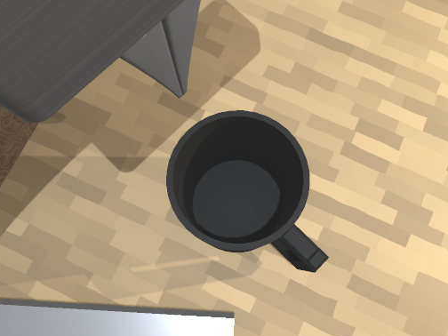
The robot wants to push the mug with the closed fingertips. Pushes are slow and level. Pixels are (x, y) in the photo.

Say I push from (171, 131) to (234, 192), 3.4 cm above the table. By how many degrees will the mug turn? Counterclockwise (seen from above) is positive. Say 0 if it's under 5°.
0
